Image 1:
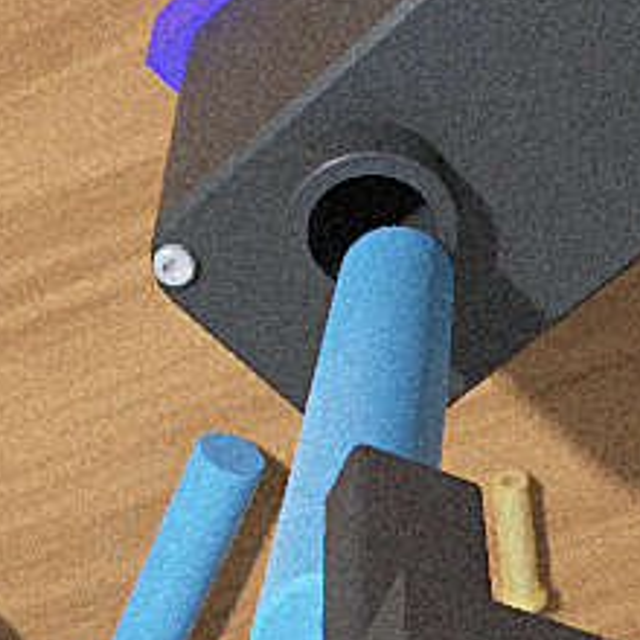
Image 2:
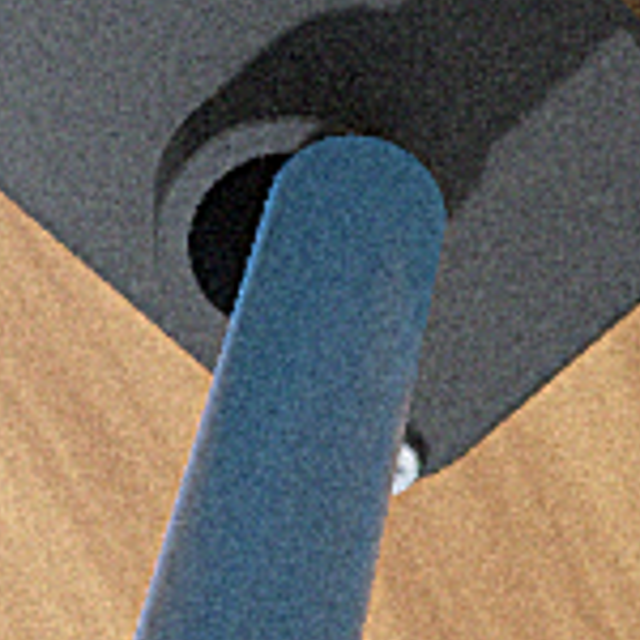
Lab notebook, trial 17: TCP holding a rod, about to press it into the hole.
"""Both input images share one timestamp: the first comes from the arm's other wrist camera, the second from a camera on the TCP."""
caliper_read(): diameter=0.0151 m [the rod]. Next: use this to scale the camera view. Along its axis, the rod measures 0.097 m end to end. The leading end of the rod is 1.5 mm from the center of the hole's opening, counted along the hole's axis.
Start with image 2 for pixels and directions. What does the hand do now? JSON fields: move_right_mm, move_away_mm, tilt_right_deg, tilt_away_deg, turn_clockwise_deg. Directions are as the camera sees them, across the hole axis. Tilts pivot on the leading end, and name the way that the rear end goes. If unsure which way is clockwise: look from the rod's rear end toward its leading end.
{"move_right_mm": -6.3, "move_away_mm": 2.8, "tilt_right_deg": 11, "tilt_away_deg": -3, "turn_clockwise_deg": 0}
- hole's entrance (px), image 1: (371, 233)
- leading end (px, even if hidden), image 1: (397, 279)
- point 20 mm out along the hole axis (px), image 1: (373, 311)
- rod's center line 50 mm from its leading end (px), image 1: (373, 431)
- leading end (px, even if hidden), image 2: (357, 212)
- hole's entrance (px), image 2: (286, 244)
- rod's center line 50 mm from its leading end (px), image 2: (270, 556)
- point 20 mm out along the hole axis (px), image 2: (295, 351)
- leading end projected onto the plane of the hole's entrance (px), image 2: (356, 205)
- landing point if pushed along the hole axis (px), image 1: (396, 274)
